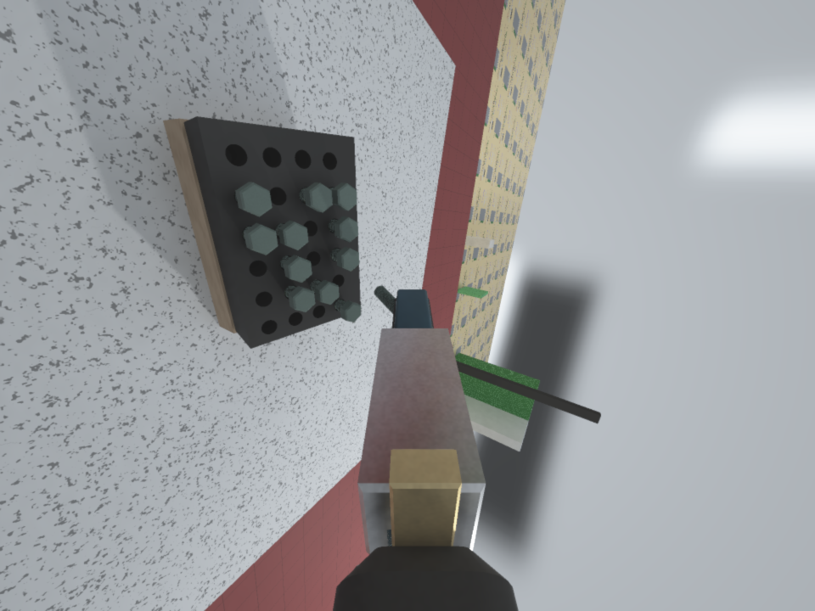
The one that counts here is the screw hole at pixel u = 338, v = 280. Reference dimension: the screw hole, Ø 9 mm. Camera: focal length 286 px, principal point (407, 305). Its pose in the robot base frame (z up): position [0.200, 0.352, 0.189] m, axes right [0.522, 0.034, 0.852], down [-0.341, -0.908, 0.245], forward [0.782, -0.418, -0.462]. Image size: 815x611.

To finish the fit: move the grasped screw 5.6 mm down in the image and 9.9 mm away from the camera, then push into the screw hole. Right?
No. That move goes the wrong way. Swing the grasped screw's rear end 17 degrees up in the image and 6 degrees toward the camera, pivoting on its tip. Shift the grasped screw 5.6 mm down in the image and 9.9 mm toward the camera. Then slide it straight in.

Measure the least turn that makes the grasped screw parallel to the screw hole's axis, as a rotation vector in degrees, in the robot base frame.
[-17, 4, -4]

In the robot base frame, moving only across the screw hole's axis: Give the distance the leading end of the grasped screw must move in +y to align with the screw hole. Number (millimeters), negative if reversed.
0.9

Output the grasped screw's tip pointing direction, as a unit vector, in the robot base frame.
[0.30, 0.30, -0.91]

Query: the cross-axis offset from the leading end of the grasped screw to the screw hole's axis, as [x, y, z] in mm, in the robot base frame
[-11.0, 0.9, -2.8]

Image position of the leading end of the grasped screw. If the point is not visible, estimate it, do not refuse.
(378, 290)

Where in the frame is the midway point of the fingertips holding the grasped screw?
(411, 323)

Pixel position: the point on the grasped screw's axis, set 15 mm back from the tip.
(392, 304)

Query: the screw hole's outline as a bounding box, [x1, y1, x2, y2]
[332, 274, 344, 287]

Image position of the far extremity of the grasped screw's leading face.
(382, 291)

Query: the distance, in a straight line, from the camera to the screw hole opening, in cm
19.6 cm

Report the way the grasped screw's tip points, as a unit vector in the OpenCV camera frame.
[-0.60, -0.59, 0.53]

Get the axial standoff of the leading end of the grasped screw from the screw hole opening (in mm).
28.4 mm

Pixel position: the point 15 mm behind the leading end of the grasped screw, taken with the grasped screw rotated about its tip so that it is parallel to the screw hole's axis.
(394, 297)

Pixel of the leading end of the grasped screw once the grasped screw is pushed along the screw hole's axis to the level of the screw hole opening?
(352, 278)
